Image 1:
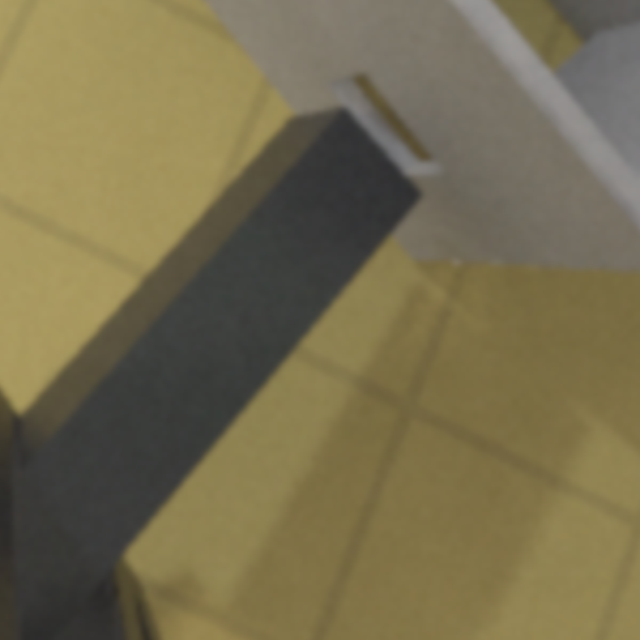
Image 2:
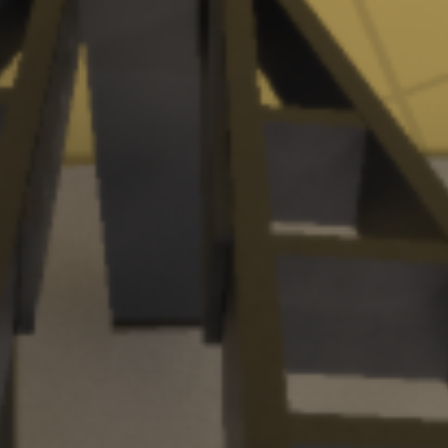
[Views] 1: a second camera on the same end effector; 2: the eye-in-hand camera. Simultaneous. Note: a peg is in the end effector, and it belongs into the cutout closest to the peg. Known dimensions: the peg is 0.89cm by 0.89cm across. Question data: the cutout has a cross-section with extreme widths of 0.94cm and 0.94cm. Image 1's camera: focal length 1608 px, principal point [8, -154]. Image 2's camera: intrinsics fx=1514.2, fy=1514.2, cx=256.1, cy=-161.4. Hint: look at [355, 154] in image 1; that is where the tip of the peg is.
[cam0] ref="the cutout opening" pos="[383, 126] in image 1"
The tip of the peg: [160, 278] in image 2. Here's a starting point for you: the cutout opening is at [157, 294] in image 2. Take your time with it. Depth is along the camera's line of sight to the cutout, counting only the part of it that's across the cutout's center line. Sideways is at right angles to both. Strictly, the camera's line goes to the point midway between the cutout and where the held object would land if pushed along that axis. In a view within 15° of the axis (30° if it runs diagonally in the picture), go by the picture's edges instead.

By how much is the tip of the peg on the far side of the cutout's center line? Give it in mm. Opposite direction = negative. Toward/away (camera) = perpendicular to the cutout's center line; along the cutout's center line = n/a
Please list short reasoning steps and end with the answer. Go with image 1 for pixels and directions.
Image 1: leading end at [355, 154], cutout at [383, 126]
Image 2: leading end at [160, 278], cutout at [157, 294]
Let g be the gap along the axis, d the offset away from image 1's camera, and s the offset downward in image 1
s ≈ 0.2 mm
In image 1 it looks 3.1 mm out along the axis: 0.96 g + 0.29 d = 3.1
In image 2 it looks 1.5 mm out along the axis: 0.68 g + 0.7 d - 0.21 s = 1.5
Solving: g = 3.6 mm, d = -1.3 mm
Answer: -1.3
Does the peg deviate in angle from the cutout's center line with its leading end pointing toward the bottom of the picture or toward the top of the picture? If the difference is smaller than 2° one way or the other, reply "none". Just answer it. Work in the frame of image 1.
up
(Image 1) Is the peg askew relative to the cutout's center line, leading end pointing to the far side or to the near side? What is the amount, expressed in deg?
far side, 9°
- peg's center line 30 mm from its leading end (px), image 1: [94, 453]
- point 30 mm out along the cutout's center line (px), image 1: [87, 381]
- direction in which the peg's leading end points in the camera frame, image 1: [0.68, -0.61, 0.39]
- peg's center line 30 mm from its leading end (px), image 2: [148, 72]
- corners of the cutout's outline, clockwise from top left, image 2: [107, 260], [200, 257], [209, 330], [111, 334]
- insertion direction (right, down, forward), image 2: [-0.09, 0.86, 0.50]
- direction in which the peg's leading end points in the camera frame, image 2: [-0.01, 0.76, 0.65]
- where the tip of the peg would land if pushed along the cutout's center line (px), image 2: [158, 304]
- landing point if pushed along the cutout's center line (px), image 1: [389, 125]
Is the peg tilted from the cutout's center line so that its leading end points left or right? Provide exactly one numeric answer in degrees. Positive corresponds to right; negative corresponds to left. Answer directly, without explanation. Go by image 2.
+4
